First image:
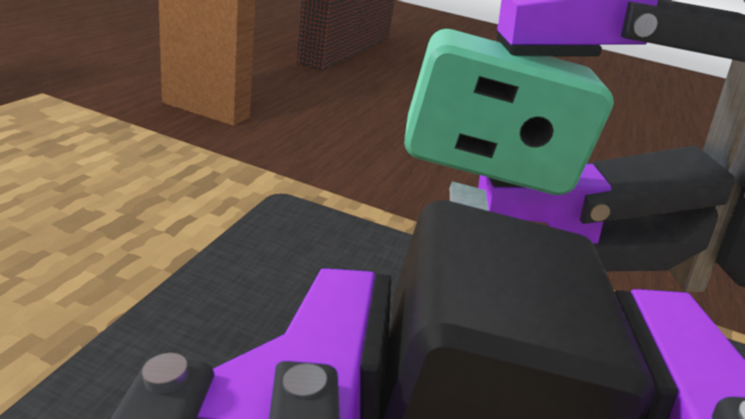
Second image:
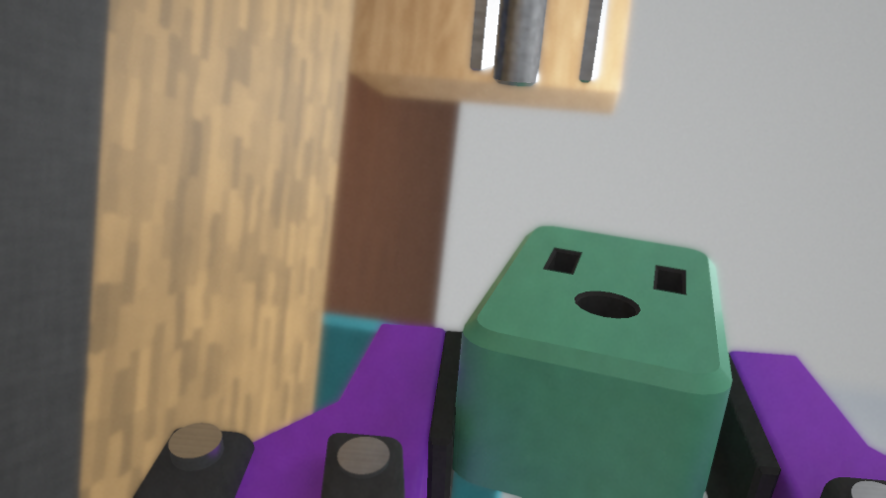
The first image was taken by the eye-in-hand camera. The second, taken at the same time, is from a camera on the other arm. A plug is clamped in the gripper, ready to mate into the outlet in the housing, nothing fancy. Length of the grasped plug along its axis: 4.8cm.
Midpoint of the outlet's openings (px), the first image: [509, 124]
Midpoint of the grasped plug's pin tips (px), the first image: [483, 224]
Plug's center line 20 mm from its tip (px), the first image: [491, 287]
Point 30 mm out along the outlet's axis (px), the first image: [528, 188]
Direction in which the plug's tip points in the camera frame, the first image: [0.10, -0.47, 0.88]
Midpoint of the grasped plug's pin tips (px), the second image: [525, 79]
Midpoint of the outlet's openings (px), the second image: [611, 284]
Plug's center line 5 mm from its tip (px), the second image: [530, 32]
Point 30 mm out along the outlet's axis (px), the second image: [659, 7]
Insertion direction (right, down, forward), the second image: [-0.07, 0.94, 0.34]
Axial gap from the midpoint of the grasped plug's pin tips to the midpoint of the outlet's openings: 21 mm
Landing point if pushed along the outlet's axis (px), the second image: [505, 257]
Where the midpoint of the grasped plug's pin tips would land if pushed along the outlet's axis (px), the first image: [477, 176]
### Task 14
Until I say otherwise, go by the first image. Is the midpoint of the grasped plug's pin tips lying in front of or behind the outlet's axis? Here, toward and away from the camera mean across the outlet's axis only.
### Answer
Behind
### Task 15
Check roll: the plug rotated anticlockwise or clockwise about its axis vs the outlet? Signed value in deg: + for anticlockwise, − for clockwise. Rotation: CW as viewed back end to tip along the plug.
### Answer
0.5
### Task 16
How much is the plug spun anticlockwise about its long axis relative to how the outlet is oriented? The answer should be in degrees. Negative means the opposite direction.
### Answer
0.5
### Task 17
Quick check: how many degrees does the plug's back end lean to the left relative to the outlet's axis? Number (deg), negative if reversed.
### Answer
0.0
